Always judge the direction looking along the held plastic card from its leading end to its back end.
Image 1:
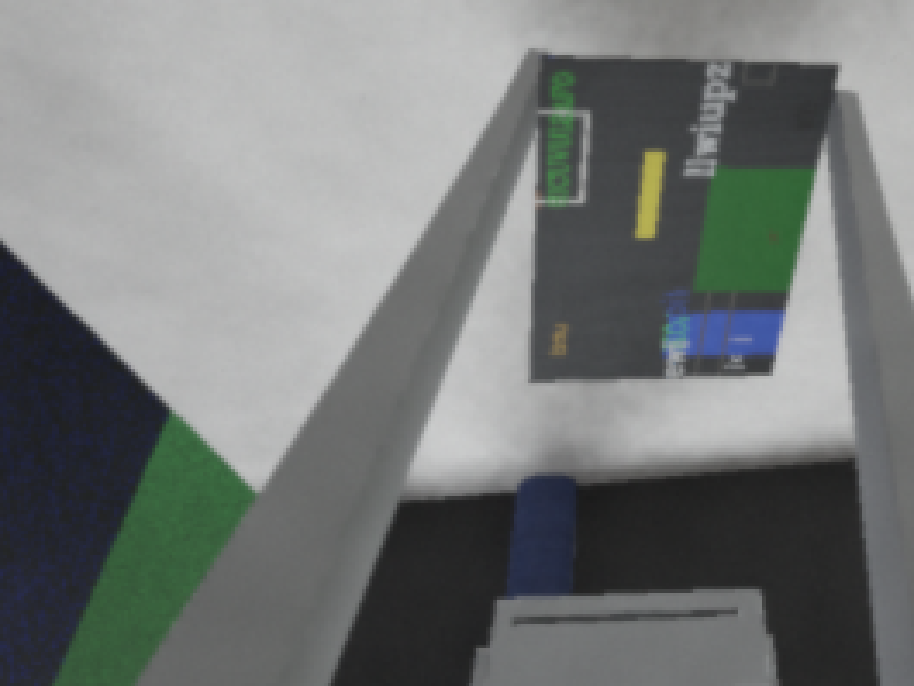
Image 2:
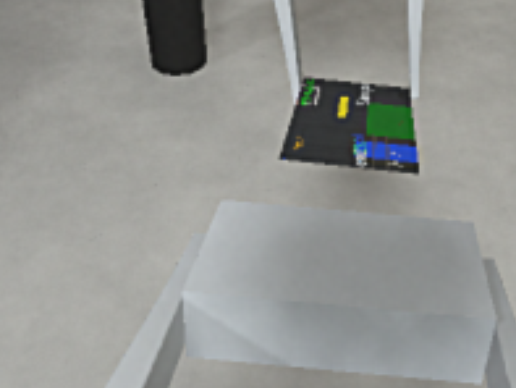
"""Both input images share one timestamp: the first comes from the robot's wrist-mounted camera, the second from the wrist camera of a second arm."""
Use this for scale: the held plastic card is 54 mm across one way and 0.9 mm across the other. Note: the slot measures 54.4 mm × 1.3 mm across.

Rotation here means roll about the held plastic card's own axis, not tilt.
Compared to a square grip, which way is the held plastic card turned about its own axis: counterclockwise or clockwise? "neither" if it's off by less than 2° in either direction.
clockwise
